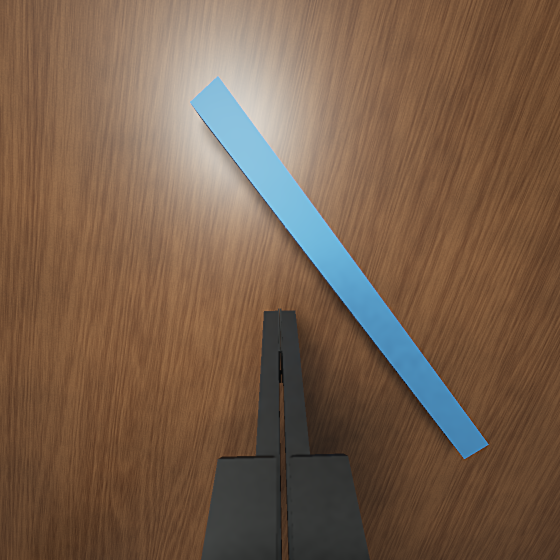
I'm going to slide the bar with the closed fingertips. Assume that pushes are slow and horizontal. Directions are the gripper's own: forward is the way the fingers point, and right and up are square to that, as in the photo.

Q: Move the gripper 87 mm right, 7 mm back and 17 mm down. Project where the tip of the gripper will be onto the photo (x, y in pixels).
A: (433, 352)

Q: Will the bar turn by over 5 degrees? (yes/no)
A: yes

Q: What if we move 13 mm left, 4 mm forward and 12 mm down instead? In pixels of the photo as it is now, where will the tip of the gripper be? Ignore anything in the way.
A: (257, 334)

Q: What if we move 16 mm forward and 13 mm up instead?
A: (279, 289)
